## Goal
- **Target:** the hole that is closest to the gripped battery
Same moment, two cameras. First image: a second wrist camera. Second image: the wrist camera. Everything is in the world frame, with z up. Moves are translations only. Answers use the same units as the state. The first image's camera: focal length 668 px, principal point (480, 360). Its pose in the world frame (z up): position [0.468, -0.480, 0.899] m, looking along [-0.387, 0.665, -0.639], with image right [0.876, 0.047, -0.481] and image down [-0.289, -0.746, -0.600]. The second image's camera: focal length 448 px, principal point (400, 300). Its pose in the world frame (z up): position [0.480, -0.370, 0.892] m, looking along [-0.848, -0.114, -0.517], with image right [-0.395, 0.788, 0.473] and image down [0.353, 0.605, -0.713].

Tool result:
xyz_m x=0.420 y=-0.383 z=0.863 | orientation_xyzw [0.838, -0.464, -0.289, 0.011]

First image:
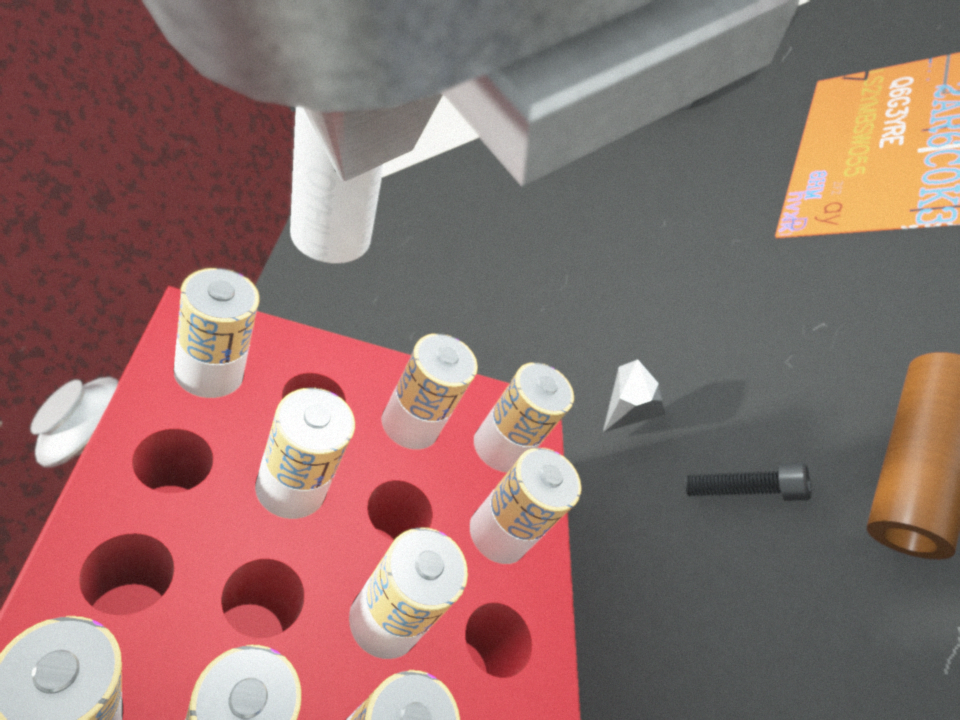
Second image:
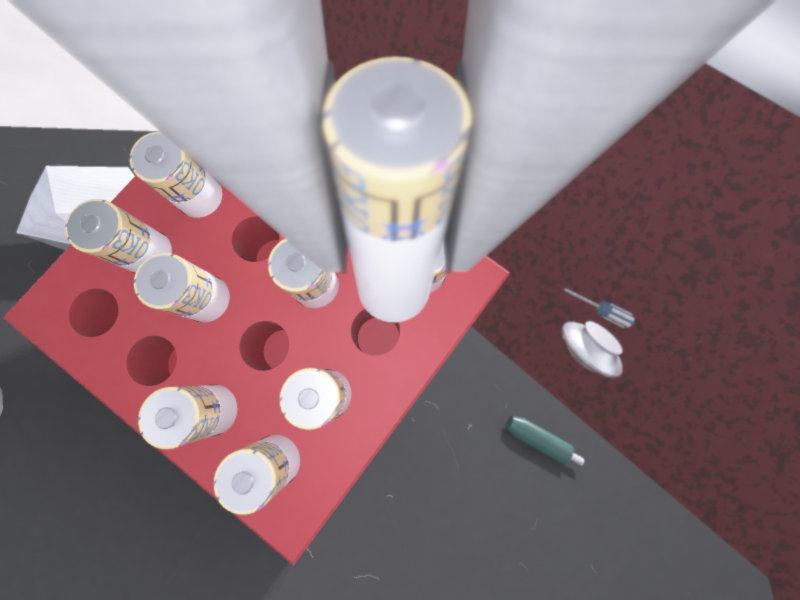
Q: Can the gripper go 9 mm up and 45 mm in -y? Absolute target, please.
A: x=0.420 y=-0.428 z=0.872
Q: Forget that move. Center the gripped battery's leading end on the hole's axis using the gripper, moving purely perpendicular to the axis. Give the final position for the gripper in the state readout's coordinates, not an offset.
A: x=0.424 y=-0.385 z=0.858
